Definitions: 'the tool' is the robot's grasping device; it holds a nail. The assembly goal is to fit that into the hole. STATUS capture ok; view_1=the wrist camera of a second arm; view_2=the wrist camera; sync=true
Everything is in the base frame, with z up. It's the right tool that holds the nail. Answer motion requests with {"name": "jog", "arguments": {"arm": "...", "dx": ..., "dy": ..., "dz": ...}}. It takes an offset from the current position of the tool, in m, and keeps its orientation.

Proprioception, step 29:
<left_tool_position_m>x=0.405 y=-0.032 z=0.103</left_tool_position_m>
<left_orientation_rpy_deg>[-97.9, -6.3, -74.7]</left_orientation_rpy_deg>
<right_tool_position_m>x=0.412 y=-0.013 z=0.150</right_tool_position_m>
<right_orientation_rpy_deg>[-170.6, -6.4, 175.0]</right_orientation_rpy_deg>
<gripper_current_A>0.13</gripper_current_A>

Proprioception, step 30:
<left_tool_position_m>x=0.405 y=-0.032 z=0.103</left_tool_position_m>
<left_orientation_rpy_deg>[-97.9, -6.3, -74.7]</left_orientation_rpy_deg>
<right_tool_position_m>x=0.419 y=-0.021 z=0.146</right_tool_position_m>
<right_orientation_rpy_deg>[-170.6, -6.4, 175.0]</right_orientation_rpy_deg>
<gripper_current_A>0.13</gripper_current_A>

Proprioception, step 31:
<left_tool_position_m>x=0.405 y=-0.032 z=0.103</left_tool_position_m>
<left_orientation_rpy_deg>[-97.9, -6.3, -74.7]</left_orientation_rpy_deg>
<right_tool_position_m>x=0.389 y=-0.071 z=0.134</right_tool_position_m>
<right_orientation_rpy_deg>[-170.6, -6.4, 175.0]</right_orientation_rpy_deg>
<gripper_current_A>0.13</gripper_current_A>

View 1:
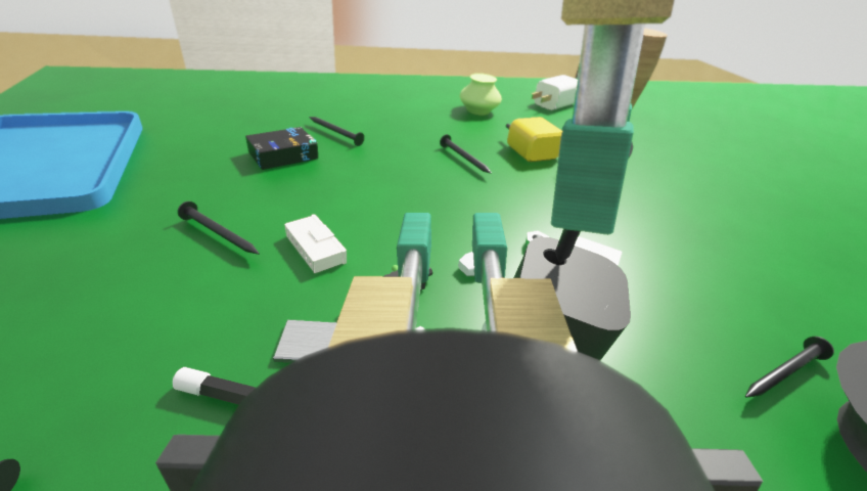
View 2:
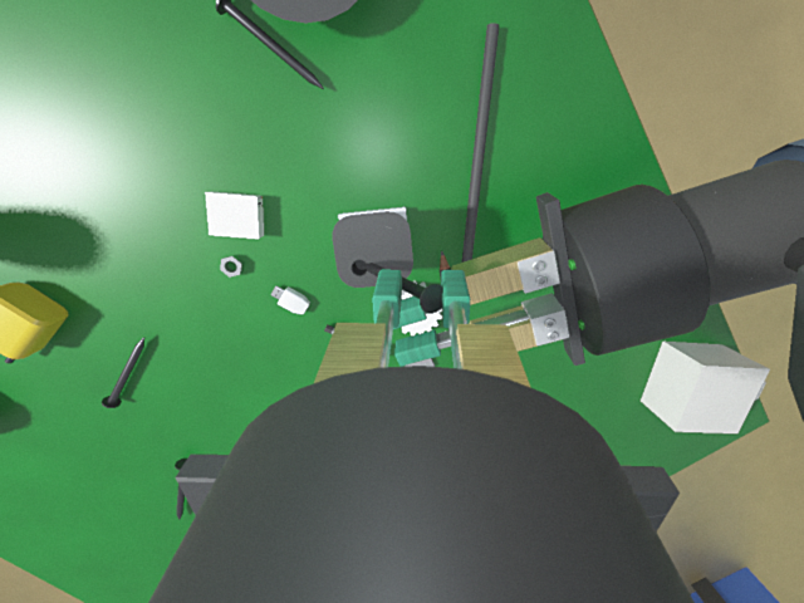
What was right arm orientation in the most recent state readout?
[-170.6, -6.4, 175.0]
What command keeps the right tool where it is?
{"name": "jog", "arguments": {"arm": "right", "dx": 0.000, "dy": 0.000, "dz": 0.000}}
